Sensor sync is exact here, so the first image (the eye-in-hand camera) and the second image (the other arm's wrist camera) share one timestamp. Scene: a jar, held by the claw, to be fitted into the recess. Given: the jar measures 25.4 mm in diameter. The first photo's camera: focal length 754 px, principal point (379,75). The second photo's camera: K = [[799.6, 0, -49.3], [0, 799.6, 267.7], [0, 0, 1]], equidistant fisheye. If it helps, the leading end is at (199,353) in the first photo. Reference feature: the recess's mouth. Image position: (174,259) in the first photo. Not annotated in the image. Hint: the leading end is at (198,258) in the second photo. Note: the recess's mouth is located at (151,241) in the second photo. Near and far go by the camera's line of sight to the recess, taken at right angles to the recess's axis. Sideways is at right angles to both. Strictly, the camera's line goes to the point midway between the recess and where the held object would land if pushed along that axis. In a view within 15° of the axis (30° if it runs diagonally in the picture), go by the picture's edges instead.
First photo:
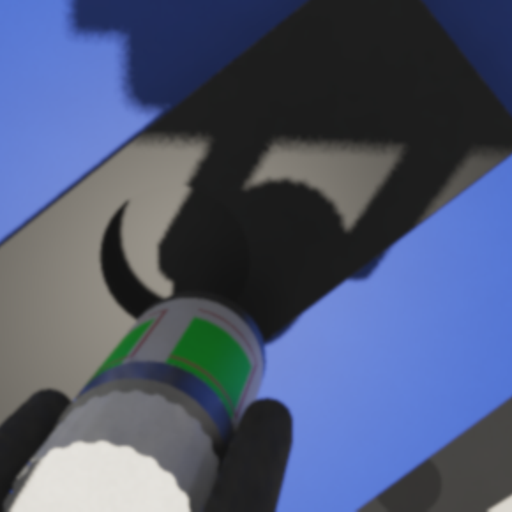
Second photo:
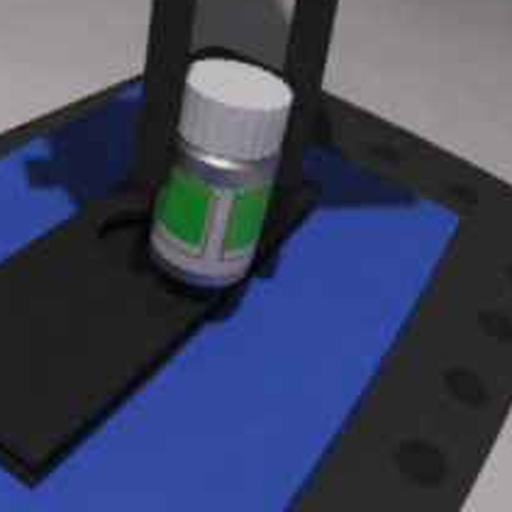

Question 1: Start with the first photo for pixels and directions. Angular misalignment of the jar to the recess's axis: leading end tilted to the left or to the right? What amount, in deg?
0°
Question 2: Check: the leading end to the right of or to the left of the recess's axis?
Right
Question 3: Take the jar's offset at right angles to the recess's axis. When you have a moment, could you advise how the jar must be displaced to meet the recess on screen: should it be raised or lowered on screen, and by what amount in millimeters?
Raised, 16 mm
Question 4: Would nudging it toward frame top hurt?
No
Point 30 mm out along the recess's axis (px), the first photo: (118,325)
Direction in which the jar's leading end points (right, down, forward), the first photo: [0.02, -0.10, 1.00]
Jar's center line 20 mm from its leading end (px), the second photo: (214,191)
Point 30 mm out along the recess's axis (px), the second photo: (171,142)
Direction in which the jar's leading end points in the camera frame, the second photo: [-0.01, 0.78, 0.63]
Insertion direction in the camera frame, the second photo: [-0.02, 0.78, 0.63]
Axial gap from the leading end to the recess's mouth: 6 mm
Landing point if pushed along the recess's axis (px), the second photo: (193,277)
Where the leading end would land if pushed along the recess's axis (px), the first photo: (207,339)
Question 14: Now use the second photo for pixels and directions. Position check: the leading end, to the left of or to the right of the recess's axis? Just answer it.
Right
